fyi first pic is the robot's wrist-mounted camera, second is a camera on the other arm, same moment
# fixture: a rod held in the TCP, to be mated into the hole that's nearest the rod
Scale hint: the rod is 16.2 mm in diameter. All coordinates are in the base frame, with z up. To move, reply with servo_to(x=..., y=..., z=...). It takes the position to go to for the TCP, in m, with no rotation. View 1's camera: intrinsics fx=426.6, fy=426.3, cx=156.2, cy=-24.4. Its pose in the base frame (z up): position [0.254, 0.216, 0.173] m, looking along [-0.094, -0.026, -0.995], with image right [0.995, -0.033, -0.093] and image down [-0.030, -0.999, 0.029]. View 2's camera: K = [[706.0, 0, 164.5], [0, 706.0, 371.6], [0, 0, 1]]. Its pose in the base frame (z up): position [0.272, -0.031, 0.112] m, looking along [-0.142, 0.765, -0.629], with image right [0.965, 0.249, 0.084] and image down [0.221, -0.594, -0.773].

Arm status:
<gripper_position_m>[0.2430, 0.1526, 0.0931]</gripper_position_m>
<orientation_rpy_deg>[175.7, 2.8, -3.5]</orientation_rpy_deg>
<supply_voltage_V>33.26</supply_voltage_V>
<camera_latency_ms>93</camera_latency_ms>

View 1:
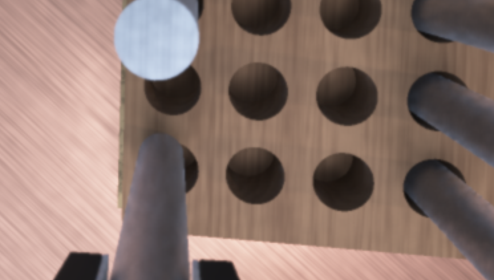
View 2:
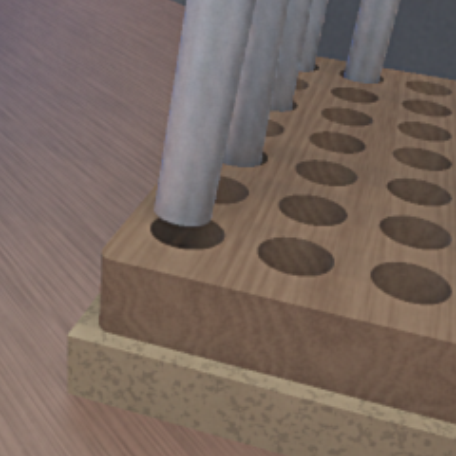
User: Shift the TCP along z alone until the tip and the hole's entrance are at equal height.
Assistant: servo_to(x=0.2430, y=0.1526, z=0.0911)
